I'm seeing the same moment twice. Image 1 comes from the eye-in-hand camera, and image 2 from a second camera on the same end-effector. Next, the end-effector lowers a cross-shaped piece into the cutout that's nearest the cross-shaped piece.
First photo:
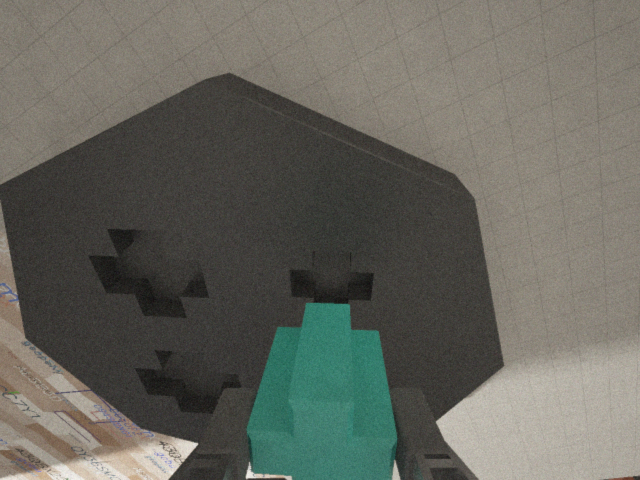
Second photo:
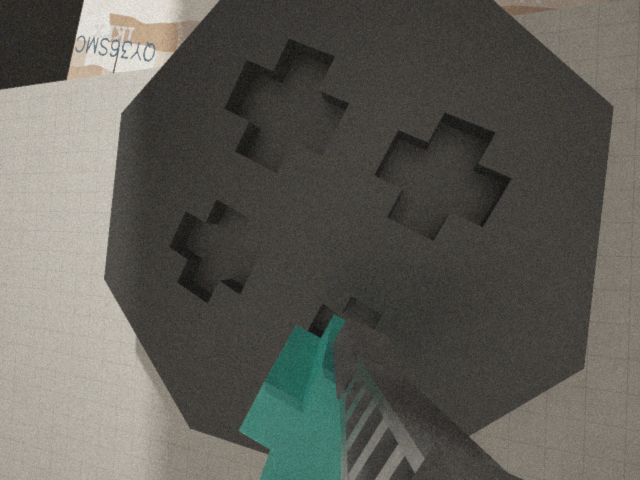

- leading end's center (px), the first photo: (327, 343)
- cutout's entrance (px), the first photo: (331, 285)
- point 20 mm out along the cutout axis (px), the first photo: (328, 323)
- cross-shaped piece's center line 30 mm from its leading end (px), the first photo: (322, 429)
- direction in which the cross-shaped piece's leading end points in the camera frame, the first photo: [0.06, -0.36, 0.93]
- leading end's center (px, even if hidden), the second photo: (329, 363)
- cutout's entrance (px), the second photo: (347, 339)
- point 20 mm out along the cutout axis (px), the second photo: (336, 355)
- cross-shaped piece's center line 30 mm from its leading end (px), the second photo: (319, 423)
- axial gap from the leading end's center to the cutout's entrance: 28.4 mm
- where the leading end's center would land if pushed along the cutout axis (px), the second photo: (347, 339)
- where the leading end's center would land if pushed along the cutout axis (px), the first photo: (331, 285)
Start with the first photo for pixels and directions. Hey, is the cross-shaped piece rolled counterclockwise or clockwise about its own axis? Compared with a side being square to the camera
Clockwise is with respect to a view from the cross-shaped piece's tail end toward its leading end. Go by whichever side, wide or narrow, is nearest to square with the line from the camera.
counterclockwise
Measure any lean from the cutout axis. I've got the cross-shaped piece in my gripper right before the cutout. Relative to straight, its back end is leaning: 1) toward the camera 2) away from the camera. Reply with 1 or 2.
1
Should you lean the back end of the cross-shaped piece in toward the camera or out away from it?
away
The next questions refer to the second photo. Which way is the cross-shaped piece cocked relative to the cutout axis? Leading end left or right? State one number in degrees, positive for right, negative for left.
-9.7
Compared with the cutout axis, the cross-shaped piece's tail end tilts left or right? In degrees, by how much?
right, 9.7 degrees
